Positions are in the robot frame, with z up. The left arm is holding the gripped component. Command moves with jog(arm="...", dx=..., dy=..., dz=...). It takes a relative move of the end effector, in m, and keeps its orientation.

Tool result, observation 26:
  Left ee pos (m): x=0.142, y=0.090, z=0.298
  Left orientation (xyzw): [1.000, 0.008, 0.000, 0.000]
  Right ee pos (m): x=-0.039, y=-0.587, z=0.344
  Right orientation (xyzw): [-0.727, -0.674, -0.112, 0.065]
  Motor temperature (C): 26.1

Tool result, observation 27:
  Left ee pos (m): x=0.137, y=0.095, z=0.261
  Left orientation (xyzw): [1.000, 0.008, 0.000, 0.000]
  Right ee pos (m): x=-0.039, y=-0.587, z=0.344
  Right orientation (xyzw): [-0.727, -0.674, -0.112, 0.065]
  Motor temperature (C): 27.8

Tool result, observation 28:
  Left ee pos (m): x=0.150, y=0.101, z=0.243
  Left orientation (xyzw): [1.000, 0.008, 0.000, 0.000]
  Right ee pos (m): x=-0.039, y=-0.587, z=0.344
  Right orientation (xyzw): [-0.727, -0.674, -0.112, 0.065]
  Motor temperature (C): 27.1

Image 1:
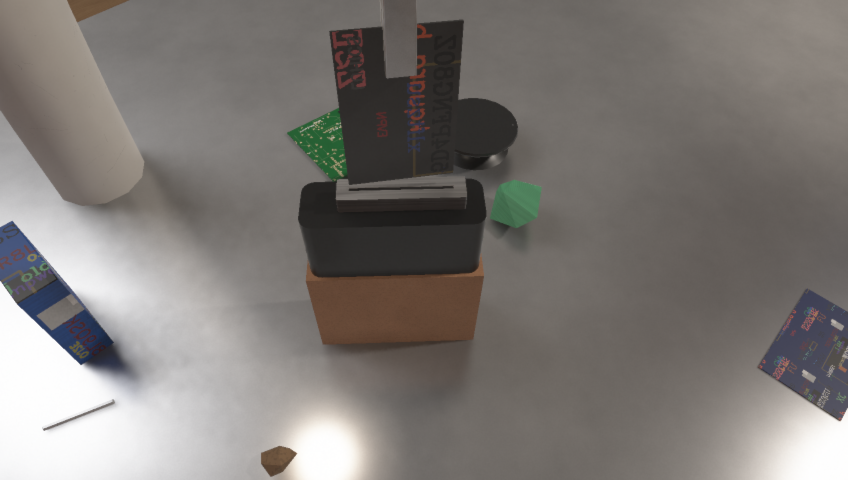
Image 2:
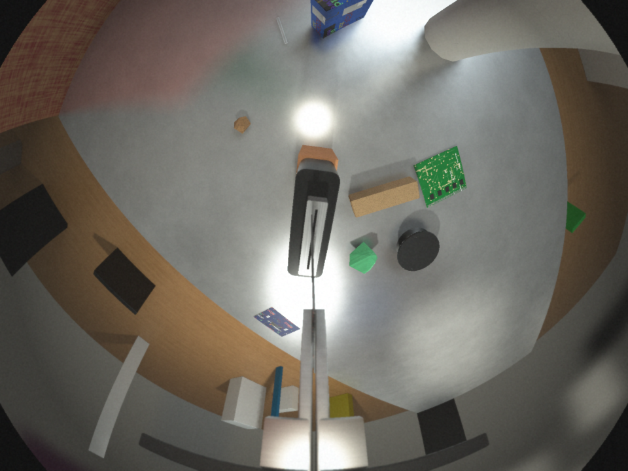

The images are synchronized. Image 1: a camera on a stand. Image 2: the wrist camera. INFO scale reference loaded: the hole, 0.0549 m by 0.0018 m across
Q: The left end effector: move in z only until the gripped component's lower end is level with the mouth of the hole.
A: jog(arm="left", dx=0.000, dy=0.000, dz=-0.007)

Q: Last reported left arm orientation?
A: [1.000, 0.008, 0.000, 0.000]
